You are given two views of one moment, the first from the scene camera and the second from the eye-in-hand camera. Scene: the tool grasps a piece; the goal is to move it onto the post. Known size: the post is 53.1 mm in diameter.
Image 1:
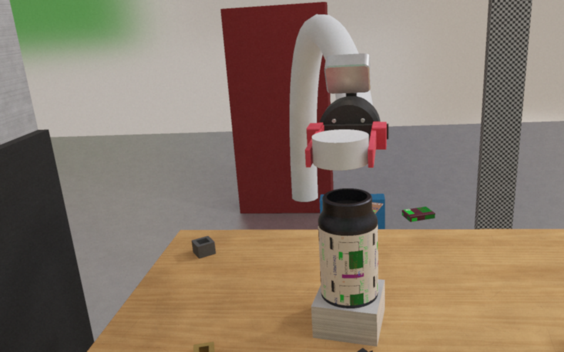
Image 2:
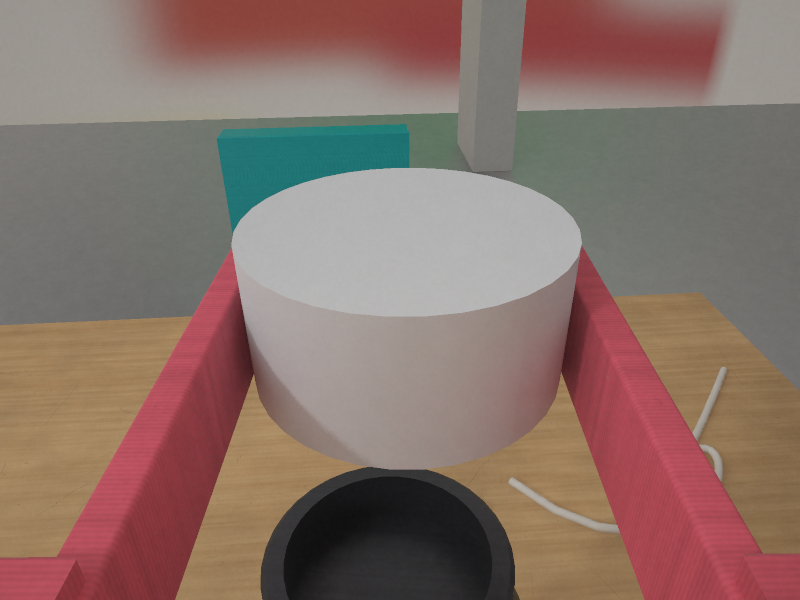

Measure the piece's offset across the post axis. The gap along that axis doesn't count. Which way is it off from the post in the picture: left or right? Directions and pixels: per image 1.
Left
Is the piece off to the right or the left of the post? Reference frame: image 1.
It's off to the left.
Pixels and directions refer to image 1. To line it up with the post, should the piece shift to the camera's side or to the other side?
the other side
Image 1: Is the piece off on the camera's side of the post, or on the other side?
the camera's side
